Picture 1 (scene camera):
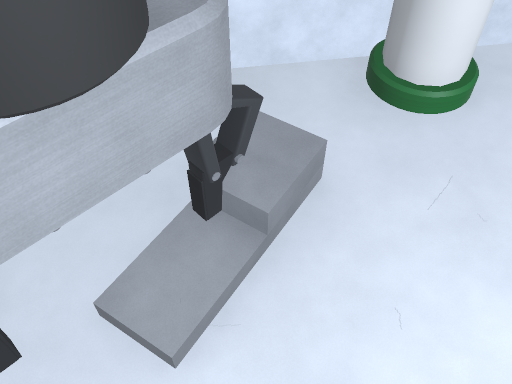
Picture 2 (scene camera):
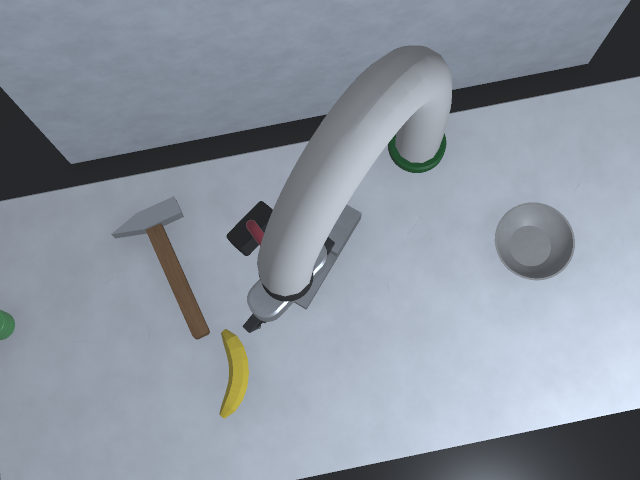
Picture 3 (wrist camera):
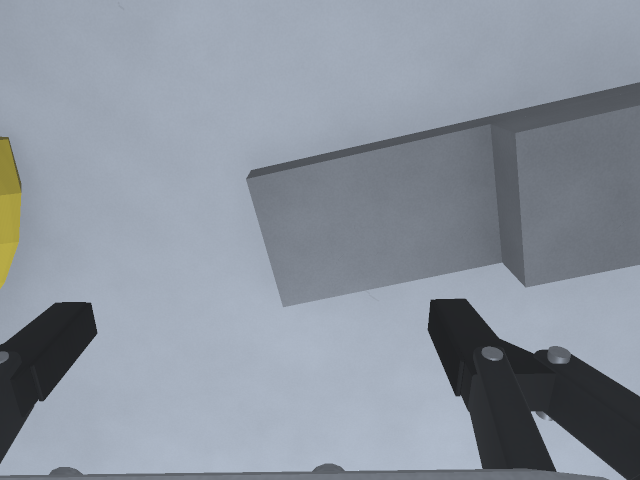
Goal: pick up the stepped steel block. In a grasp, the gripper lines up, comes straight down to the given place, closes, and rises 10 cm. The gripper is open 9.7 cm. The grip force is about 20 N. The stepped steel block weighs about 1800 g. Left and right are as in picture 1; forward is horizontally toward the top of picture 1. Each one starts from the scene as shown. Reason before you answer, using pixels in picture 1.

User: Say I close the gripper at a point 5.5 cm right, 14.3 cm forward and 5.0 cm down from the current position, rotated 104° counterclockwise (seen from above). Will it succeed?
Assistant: Open fingertips: [191, 114] and [304, 164]
Their height above the table: 1.7 cm
Way in: a finger hits the stepped steel block at [311, 139].
Answer: No

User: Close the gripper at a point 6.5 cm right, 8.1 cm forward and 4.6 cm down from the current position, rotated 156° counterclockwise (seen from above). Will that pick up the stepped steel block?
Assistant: Open fingertips: [184, 221] and [328, 181]
Their height above the table: 2.1 cm
Way in: clear.
The fingers overlap it by 1.6 cm from their tips.
They meet a corner or a slope.
That's too steep for friction to hold.
Answer: No
